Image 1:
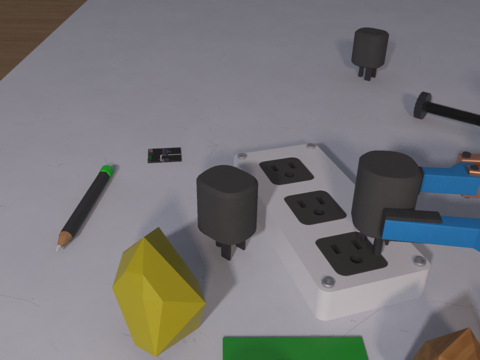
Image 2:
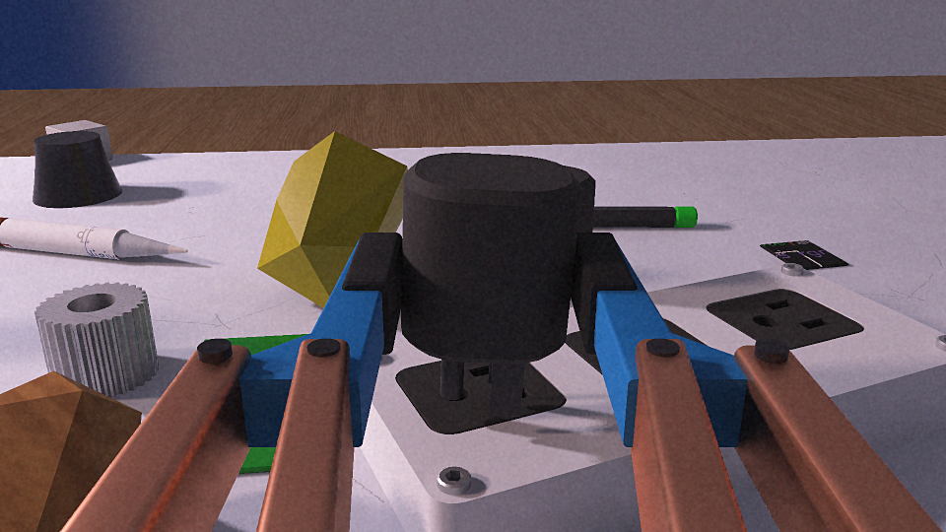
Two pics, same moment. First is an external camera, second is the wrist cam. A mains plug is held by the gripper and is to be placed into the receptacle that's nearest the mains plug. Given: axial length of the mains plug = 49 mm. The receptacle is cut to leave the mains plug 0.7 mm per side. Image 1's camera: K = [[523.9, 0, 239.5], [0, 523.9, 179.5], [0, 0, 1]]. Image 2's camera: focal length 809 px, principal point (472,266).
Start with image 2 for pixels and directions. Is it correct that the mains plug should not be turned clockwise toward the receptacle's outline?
Yes
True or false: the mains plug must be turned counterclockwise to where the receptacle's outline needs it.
True
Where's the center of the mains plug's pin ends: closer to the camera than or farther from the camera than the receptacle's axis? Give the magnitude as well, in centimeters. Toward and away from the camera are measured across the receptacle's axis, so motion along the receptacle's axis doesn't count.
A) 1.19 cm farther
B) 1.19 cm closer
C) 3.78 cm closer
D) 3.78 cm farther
B
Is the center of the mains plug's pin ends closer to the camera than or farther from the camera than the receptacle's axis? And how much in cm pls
closer, 1.19 cm
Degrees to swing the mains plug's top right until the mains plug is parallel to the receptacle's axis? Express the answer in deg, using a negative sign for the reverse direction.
-3
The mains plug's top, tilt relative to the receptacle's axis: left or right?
right
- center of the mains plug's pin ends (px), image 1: (374,247)
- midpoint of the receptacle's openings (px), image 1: (350,252)
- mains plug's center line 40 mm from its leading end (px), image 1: (387,180)
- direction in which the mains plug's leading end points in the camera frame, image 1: [-0.03, 0.88, 0.48]
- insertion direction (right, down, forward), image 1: [-0.02, 0.85, 0.53]
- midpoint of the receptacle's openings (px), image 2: (478,387)
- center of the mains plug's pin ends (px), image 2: (479,397)
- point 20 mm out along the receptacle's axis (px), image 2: (479,307)
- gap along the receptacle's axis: 0.47 cm
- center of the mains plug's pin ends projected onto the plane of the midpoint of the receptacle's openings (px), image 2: (479,416)
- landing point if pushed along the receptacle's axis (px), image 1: (373,253)
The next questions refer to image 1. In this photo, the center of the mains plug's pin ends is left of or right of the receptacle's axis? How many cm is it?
right, 1.17 cm
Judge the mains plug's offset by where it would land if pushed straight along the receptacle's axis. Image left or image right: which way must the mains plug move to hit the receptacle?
Image left
